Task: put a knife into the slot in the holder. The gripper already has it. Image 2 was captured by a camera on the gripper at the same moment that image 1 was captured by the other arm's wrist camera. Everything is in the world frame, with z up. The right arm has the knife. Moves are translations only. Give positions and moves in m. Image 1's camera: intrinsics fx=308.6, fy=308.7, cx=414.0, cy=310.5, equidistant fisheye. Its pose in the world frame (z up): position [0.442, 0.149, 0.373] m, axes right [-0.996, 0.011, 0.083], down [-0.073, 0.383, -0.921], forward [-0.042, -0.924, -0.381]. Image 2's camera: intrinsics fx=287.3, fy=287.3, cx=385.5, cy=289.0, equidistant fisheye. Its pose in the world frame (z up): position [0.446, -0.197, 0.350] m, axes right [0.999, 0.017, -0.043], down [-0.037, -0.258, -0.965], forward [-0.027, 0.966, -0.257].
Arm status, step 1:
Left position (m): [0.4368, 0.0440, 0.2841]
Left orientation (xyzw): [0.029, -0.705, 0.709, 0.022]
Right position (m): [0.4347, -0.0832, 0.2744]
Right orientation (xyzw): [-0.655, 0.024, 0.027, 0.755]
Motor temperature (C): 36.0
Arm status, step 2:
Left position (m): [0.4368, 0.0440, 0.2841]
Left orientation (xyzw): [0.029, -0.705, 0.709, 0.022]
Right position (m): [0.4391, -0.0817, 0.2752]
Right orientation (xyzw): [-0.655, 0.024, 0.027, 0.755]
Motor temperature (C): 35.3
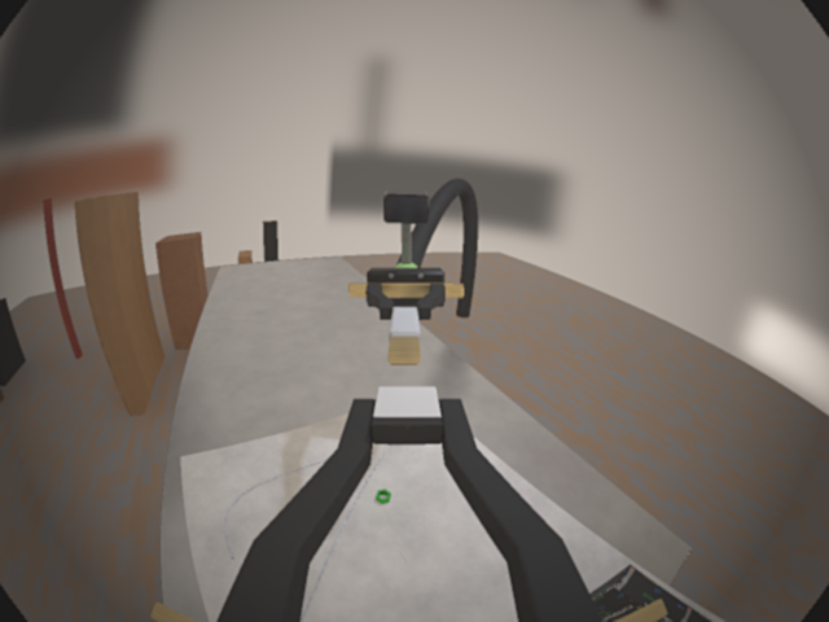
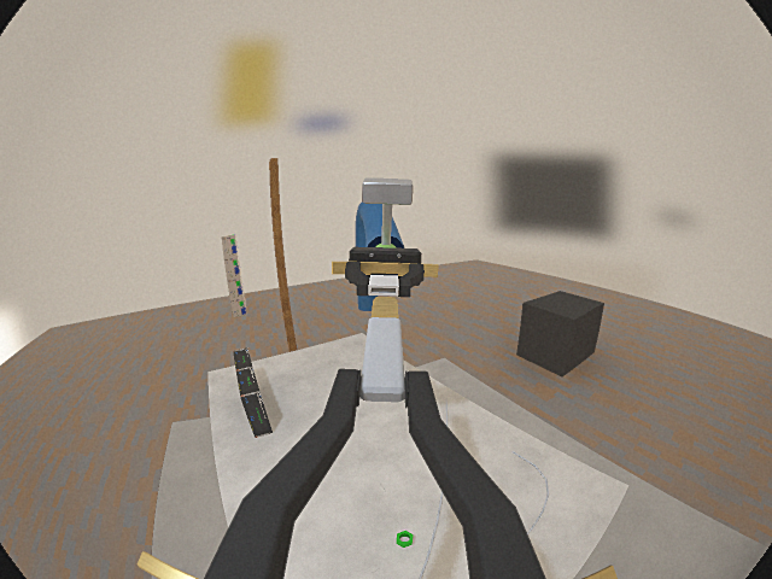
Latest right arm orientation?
[-0.655, 0.024, 0.027, 0.755]
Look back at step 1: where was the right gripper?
[0.4347, -0.0832, 0.2744]
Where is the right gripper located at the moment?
[0.4391, -0.0817, 0.2752]
